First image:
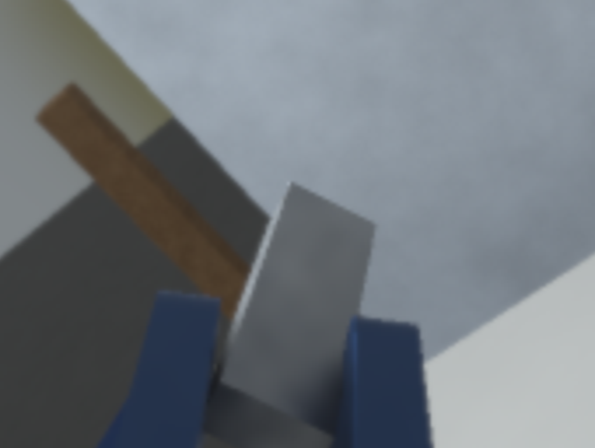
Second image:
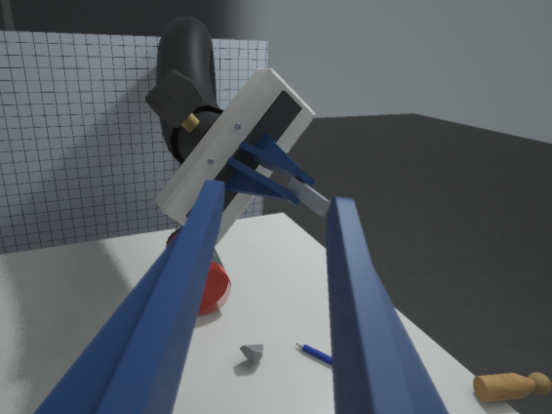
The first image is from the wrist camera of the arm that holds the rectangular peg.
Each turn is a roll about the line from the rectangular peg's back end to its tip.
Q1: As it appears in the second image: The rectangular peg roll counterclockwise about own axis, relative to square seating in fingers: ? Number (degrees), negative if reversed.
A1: 19
